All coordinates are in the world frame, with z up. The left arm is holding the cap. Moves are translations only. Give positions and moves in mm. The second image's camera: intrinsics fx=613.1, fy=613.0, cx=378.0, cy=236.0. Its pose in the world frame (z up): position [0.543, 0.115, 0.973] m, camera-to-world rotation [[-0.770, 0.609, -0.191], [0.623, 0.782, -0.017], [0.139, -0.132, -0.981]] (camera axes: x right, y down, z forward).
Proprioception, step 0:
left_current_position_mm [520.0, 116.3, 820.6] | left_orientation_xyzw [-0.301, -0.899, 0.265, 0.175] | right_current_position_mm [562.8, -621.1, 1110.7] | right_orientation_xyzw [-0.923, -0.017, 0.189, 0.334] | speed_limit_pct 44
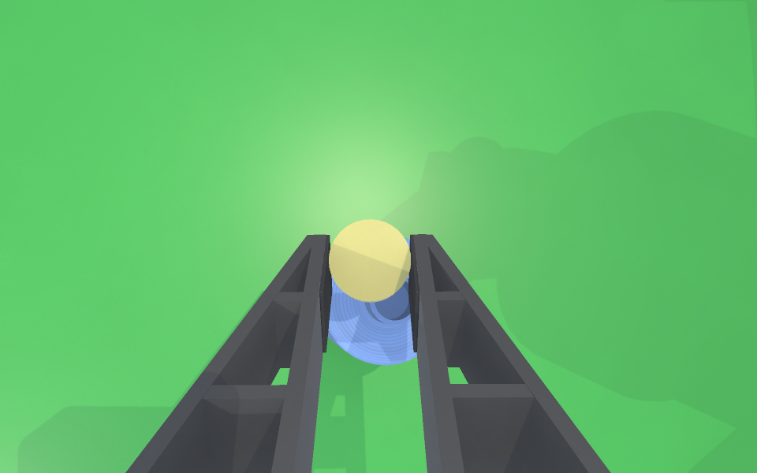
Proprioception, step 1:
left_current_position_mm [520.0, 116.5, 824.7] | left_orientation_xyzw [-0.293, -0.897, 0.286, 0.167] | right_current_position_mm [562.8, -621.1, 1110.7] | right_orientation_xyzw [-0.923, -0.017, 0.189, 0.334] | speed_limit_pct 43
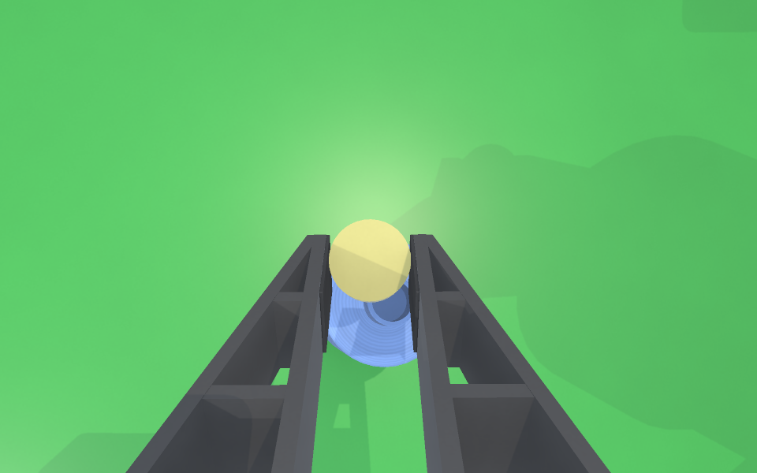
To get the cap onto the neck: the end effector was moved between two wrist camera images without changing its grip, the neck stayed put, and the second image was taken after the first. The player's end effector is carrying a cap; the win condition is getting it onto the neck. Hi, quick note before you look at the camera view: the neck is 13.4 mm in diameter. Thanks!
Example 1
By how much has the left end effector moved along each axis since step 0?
[0.0, 0.2, 4.1]
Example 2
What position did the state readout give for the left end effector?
[520.0, 116.5, 824.7]
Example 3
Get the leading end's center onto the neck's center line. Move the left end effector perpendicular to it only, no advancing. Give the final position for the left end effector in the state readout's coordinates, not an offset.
[520.2, 127.7, 824.7]
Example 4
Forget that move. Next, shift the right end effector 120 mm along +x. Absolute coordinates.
[682.8, -621.1, 1110.7]
